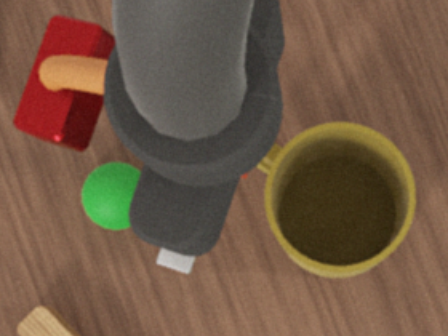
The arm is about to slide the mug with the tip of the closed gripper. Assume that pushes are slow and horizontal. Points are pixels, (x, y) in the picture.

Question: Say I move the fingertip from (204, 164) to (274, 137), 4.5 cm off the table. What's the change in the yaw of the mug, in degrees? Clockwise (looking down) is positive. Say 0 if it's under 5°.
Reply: 26
